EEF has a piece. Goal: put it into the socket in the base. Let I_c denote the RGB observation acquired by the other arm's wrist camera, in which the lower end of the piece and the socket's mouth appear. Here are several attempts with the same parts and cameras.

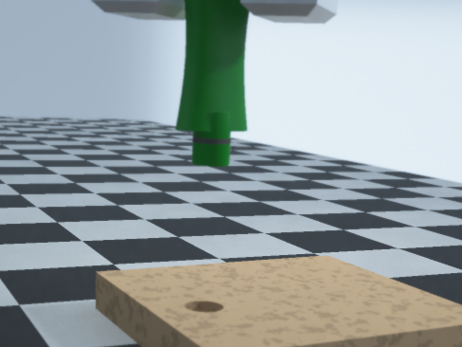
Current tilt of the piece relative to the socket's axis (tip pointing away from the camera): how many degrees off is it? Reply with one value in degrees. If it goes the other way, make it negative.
0
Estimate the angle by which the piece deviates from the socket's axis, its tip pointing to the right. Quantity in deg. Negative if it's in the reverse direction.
0
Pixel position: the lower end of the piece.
(210, 164)
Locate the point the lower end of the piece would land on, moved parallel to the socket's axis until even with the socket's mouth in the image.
(203, 306)

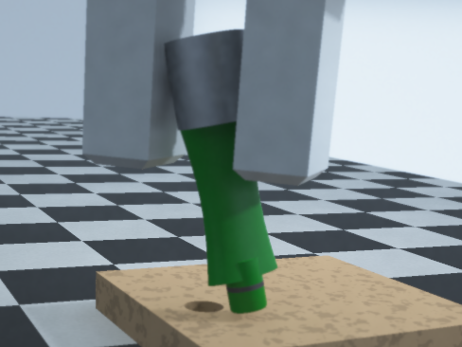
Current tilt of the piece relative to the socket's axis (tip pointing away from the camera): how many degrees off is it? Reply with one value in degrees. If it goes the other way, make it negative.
-1
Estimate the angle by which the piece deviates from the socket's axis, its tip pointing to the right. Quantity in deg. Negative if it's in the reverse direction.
+13
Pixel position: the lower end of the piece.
(248, 308)
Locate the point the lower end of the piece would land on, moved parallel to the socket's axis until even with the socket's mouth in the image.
(248, 316)

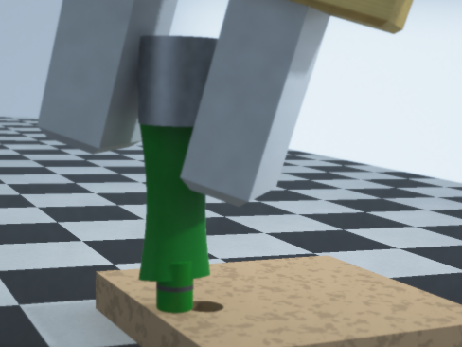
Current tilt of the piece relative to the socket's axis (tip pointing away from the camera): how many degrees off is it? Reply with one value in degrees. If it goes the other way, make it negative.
0
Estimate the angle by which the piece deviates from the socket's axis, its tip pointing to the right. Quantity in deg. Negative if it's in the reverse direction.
+1
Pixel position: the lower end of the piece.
(174, 308)
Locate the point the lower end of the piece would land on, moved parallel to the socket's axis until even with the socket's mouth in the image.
(174, 309)

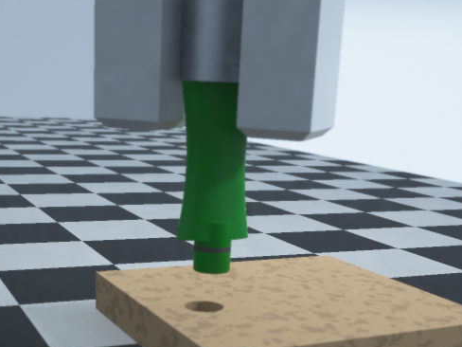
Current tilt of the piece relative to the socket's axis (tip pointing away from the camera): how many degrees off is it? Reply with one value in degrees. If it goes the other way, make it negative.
-1
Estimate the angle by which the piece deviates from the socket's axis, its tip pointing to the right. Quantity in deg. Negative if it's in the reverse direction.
0
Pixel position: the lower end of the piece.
(211, 270)
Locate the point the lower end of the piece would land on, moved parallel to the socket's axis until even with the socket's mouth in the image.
(209, 310)

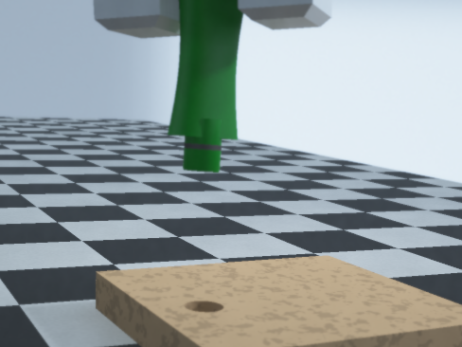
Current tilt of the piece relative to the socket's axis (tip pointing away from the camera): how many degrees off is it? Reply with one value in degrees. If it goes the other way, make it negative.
-5
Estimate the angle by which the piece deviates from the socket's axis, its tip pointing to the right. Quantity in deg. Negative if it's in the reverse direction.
-1
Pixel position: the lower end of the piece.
(201, 171)
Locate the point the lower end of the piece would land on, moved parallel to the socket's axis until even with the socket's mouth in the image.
(195, 302)

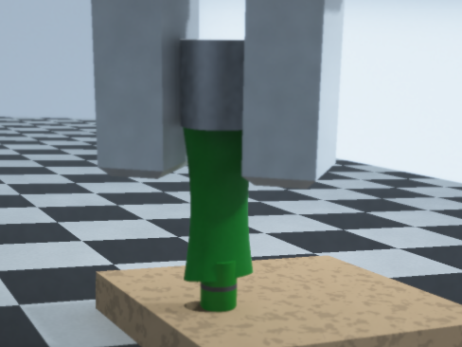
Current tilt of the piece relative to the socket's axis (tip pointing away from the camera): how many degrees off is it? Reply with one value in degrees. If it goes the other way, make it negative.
+3
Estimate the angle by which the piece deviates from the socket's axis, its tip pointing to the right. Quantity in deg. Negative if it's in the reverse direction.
+2
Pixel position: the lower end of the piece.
(218, 306)
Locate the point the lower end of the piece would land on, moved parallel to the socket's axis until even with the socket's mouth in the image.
(218, 308)

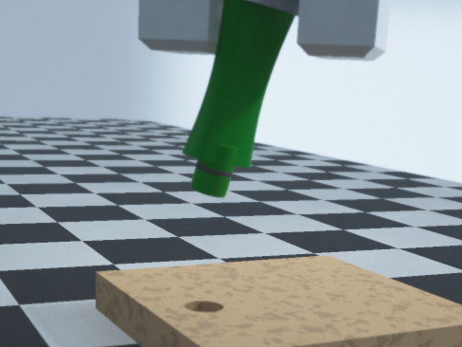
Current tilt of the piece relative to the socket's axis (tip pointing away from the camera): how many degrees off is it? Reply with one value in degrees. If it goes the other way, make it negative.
+4
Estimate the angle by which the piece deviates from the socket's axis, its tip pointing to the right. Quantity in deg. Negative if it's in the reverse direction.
-13
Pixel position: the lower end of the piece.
(207, 191)
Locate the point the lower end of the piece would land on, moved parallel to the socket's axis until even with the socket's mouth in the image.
(202, 304)

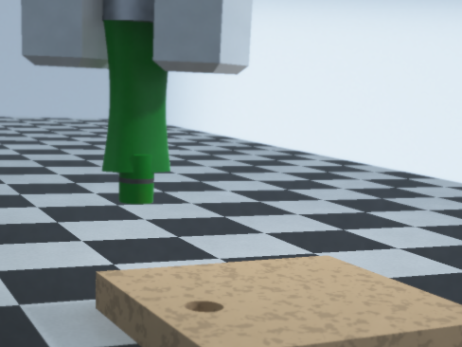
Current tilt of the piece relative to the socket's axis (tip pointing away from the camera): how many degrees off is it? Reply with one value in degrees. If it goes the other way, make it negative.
0
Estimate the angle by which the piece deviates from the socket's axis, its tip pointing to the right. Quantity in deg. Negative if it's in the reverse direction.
0
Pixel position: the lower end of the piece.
(136, 201)
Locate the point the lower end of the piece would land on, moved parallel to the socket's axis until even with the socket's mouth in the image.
(134, 287)
